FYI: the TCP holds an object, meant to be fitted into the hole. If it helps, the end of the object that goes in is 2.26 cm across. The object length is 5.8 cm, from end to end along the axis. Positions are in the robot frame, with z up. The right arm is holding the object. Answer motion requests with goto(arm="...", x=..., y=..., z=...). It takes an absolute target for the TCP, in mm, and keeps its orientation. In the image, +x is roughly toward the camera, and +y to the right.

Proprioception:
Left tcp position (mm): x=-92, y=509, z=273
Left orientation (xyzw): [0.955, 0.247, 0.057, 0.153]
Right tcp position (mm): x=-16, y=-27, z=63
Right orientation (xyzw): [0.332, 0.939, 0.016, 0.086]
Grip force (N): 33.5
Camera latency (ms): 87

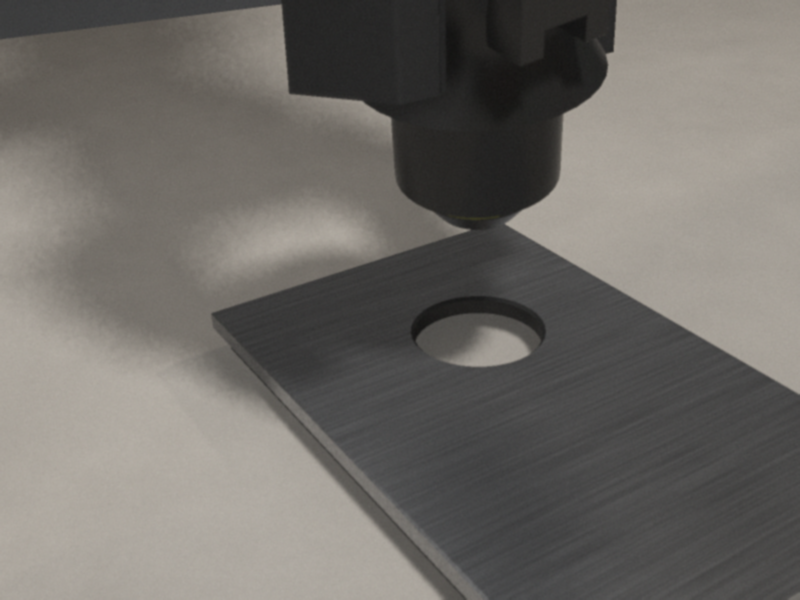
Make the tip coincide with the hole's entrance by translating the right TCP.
goto(arm="right", x=-16, y=-27, z=36)
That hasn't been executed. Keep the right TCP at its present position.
goto(arm="right", x=-16, y=-27, z=63)
